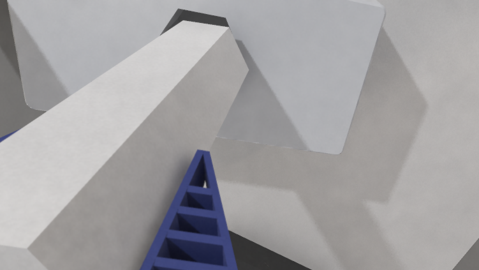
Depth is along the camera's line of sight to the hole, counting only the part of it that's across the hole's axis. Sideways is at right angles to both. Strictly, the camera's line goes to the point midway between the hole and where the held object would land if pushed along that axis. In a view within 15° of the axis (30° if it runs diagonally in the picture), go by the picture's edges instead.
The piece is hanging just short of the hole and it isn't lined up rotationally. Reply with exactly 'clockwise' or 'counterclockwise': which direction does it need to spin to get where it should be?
clockwise

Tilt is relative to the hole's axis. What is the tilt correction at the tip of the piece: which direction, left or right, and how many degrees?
Left, 6°

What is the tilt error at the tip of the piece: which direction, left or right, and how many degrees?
Right, 6°

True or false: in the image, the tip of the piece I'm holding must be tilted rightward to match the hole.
False

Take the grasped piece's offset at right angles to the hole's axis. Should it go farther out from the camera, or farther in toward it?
Farther in toward the camera, 1 mm.

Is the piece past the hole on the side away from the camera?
Yes

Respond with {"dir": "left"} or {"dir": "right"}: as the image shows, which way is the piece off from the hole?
{"dir": "right"}

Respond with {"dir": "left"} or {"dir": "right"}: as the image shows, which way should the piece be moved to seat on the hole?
{"dir": "left"}

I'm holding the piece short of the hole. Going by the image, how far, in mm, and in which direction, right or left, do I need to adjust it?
4 mm, left
